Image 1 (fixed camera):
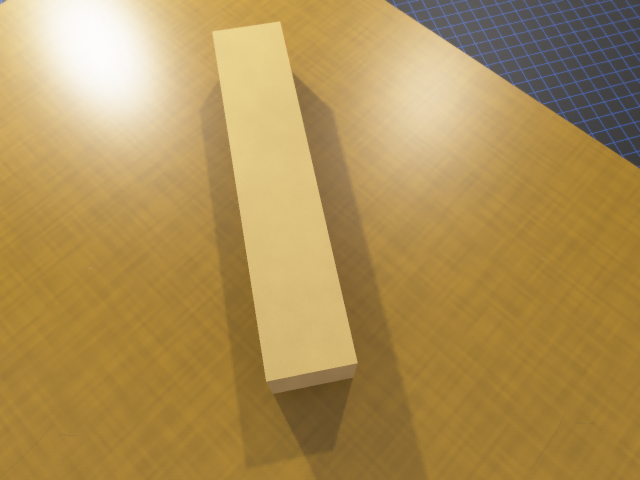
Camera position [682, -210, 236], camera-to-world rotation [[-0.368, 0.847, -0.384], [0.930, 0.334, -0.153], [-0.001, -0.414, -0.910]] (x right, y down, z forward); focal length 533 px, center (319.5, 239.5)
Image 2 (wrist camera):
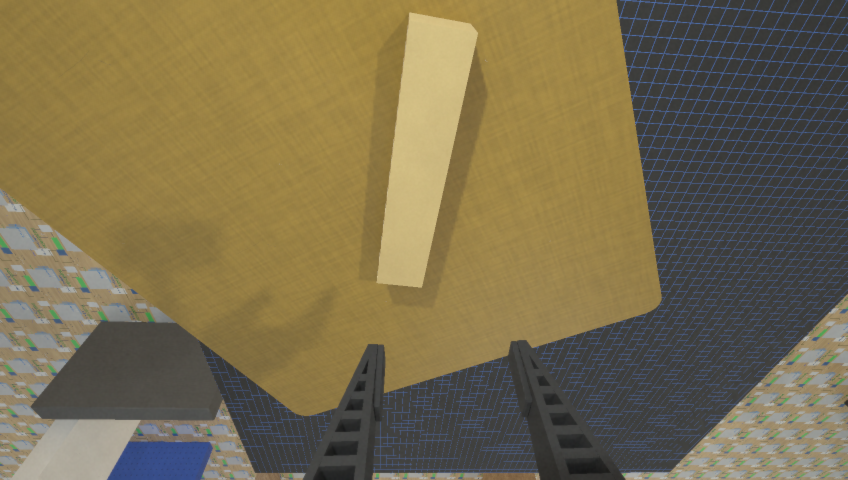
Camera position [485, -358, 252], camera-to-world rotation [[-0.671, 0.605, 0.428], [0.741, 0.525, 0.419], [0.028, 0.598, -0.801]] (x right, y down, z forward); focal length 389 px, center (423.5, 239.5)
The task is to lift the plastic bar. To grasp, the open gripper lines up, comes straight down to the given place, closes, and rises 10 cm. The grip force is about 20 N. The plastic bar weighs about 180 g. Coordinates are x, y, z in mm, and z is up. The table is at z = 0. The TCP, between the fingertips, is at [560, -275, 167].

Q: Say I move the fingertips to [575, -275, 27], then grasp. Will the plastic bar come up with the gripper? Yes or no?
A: Yes

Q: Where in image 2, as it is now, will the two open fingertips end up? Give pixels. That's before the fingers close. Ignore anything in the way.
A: [382, 183] and [448, 182]

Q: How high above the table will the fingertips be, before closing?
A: 27 mm

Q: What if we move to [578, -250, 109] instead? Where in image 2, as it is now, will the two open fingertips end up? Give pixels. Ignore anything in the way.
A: [408, 293] and [492, 291]

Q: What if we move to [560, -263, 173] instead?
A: [412, 380] and [535, 377]
